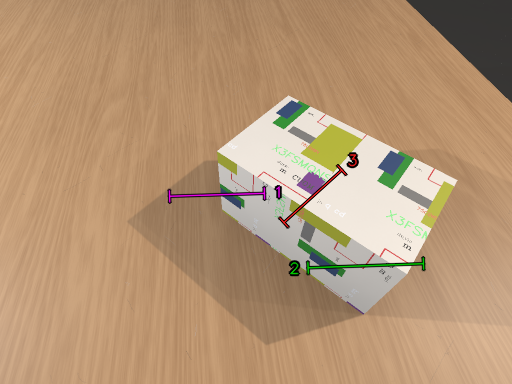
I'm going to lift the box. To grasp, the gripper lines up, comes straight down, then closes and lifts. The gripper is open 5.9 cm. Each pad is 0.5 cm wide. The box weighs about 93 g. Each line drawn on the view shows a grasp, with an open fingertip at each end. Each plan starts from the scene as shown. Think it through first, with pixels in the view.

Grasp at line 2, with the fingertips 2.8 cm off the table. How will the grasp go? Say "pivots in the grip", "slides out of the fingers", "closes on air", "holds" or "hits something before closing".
Open fingertips: (308, 267) and (423, 263)
Way in: clear.
The fingers overlap it by 2.7 cm from their tips.
They meet a corner or a slope.
That's too steep for friction to hold.
Answer: slides out of the fingers

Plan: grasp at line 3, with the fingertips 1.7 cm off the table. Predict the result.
Open fingertips: (283, 222) and (341, 170)
Way in: a finger hits the box at (293, 184).
Answer: A finger hits the box on the way in.
